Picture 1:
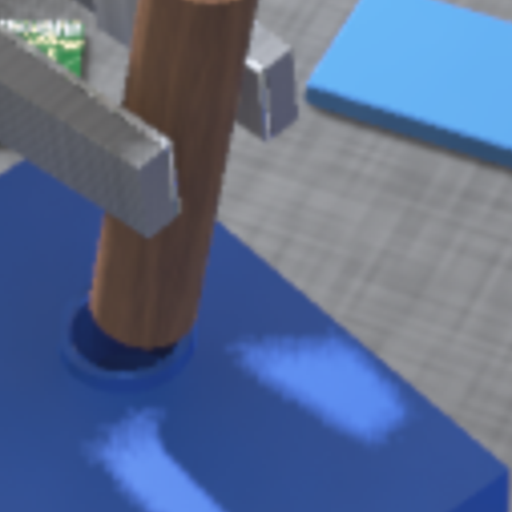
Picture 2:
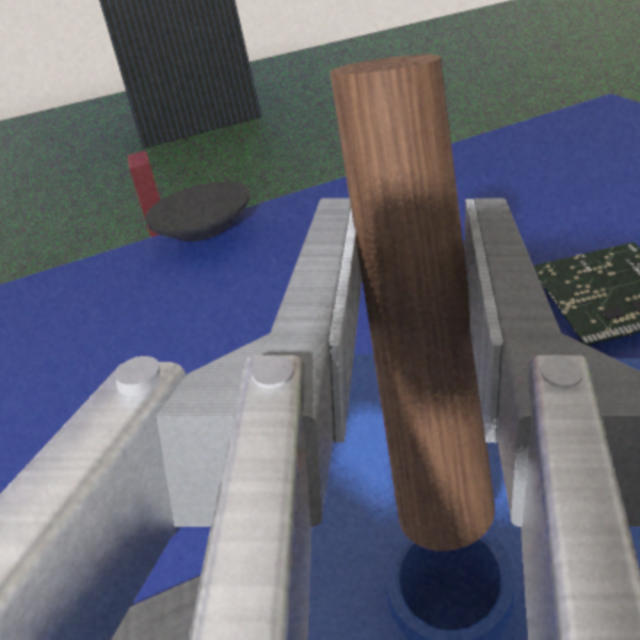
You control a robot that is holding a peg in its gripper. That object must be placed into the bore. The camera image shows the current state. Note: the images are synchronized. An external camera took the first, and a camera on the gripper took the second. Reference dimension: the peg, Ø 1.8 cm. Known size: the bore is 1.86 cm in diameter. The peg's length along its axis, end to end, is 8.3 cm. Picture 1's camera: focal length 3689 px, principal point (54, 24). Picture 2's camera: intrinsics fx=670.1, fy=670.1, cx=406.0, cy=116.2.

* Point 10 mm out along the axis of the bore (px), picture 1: (122, 287)
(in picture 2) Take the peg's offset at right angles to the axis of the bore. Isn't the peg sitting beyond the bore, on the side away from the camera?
Yes
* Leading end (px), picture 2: (446, 509)
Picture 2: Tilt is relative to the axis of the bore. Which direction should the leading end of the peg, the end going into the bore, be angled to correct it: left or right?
left
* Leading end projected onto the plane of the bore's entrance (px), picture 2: (447, 547)
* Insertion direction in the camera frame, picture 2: [0.05, 0.94, 0.34]
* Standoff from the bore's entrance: 10 mm
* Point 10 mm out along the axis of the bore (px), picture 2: (448, 534)
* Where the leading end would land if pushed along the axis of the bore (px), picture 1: (146, 342)
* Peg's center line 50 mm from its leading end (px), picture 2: (412, 257)
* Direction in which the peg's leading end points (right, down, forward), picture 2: [0.13, 0.97, 0.19]
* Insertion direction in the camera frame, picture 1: [0.07, 0.72, 0.69]
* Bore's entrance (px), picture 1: (125, 327)
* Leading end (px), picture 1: (143, 304)
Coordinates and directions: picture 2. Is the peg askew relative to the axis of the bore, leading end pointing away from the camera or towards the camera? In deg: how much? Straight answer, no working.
Towards, 9°
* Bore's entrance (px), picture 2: (449, 573)
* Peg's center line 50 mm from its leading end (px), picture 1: (179, 106)
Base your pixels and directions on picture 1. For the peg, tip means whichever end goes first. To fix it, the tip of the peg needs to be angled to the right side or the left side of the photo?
It needs to be angled to the right side.
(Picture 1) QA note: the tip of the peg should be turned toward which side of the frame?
Right
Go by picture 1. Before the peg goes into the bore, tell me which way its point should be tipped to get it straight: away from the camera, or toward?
Toward
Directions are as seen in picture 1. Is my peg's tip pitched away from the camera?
Yes.
